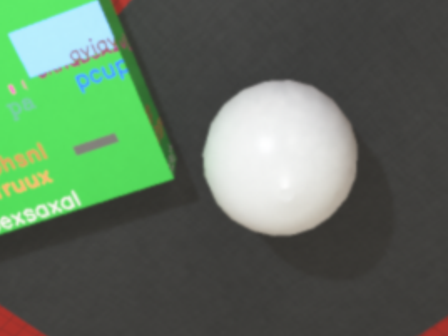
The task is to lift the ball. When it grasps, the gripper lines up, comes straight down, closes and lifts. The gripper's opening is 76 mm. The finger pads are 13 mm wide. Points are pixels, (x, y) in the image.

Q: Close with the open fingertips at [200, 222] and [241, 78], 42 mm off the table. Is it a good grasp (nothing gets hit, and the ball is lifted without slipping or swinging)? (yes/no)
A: no
